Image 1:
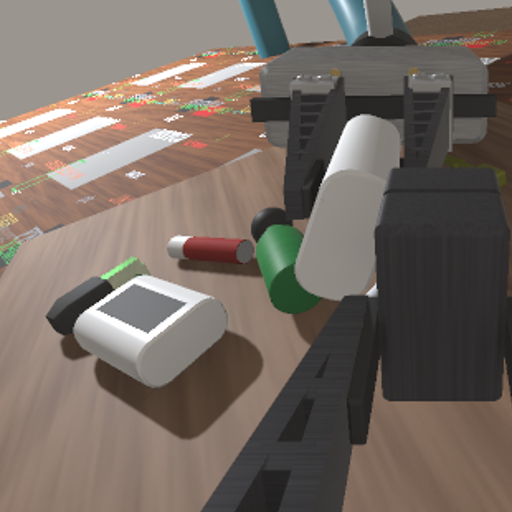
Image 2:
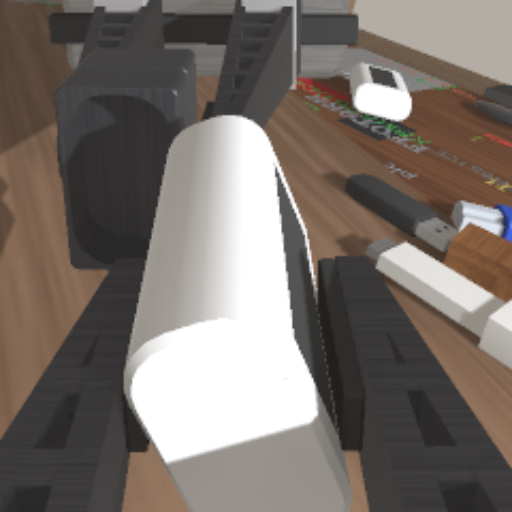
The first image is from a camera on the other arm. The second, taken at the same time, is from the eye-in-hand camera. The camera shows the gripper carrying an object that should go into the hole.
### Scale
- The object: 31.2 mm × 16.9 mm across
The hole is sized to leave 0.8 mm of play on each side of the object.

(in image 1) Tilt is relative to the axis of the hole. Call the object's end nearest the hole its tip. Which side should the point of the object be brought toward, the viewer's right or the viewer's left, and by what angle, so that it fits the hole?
The viewer's left, 3°
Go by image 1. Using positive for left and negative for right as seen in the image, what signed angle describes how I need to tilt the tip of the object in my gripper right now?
3°
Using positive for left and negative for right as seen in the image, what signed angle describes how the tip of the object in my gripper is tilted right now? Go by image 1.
-3°
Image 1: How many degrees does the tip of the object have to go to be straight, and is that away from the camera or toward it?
3°, away from the camera
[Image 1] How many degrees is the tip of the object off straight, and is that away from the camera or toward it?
3°, toward the camera
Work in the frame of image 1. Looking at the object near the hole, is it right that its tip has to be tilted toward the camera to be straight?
No
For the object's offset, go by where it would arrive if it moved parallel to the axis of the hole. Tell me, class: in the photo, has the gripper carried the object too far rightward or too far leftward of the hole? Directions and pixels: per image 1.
It has carried it too far leftward.
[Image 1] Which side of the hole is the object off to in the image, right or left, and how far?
Left, 20.2 mm
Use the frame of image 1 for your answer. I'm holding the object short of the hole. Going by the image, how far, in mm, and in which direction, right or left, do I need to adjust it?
20.2 mm, right
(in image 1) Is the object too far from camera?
Yes
